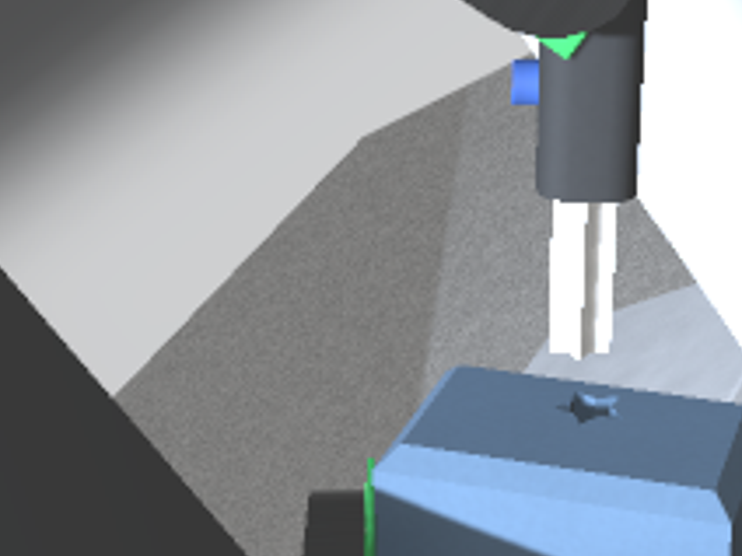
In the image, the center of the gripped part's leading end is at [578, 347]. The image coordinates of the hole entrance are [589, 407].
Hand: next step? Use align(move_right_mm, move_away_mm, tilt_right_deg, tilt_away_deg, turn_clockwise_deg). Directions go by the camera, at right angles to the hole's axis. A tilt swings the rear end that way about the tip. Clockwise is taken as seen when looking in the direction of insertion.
align(1.1, 0.2, 0, 0, 15)

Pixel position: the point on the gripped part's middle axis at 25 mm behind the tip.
[590, 51]

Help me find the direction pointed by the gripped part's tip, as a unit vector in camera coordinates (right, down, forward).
[-0.03, 0.87, 0.48]

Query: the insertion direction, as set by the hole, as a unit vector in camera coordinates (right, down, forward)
[-0.03, 0.87, 0.48]

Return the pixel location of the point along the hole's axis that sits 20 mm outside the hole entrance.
[599, 183]

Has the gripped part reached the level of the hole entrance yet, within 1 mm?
No

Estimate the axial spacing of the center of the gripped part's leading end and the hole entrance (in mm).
5.6 mm

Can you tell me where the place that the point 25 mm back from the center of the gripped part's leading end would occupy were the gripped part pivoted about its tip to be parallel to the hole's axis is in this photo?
[590, 51]

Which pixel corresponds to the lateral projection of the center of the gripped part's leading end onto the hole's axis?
[592, 347]

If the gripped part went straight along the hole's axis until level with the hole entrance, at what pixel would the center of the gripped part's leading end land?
[576, 407]
